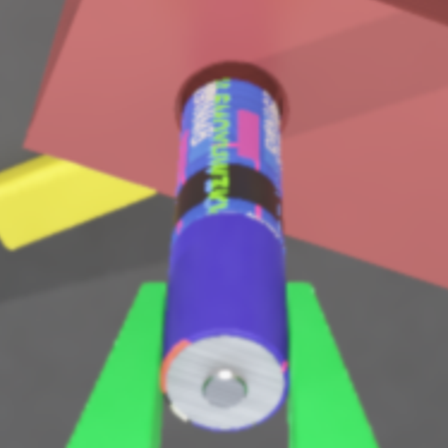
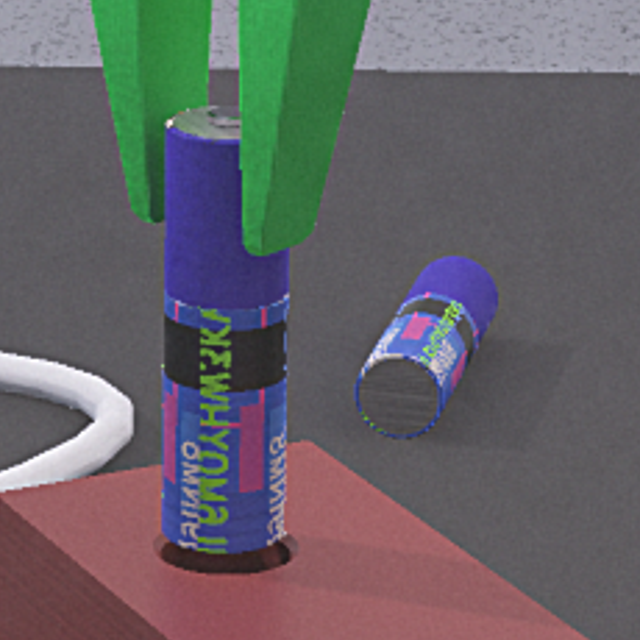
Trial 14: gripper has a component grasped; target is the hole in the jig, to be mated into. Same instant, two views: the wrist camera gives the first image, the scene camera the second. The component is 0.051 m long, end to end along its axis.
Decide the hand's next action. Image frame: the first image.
It's lined up and straight, so push it straight in.
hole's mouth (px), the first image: [231, 110]
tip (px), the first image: [230, 120]
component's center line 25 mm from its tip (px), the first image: [228, 232]
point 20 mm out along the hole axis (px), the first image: [230, 195]
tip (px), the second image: [222, 532]
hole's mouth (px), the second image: [225, 546]
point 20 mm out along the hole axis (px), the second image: [228, 386]
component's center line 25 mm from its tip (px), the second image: [226, 330]
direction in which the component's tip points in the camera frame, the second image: [-0.03, 0.94, 0.35]
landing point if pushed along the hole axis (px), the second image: [222, 547]
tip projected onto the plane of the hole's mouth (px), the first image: [231, 113]
